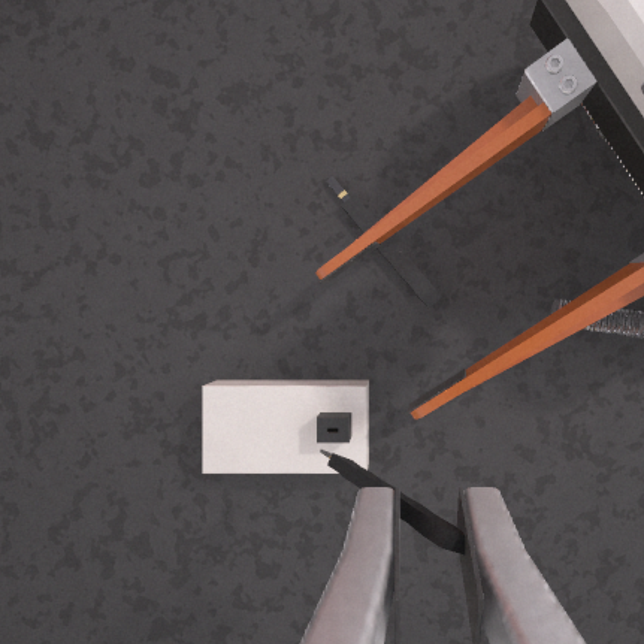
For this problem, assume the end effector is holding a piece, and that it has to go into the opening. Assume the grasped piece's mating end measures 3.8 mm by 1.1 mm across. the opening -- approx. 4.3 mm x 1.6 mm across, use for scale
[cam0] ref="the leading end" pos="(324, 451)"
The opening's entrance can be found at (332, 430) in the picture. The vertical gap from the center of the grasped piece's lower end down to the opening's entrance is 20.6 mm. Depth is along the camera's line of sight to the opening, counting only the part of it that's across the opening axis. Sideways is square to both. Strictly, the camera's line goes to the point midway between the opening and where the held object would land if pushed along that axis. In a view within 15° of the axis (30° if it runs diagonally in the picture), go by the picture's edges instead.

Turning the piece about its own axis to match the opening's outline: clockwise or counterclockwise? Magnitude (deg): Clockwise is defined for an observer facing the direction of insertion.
Can't tell exactly from this view: probably between 15 deg counterclockwise and 52 deg counterclockwise. I'd look again from closer, or from another side.
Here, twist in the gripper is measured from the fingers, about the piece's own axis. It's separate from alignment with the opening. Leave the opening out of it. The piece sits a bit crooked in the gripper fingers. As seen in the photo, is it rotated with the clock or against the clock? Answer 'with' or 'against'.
with
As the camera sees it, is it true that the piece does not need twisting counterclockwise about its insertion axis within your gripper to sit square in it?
No
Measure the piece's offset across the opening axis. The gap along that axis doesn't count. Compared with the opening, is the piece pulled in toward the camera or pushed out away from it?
Pushed out
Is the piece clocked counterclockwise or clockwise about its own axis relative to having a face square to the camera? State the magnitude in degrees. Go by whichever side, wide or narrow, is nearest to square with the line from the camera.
Unclear from this view: somewhere between 19 deg clockwise and 17 deg counterclockwise. A closer look or another angle would help.
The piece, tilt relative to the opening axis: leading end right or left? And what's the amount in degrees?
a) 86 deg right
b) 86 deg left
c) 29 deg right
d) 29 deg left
d
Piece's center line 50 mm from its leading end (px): (402, 505)
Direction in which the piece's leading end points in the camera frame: [-0.54, -0.03, 0.84]
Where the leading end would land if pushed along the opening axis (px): (332, 435)
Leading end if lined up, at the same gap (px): (324, 445)
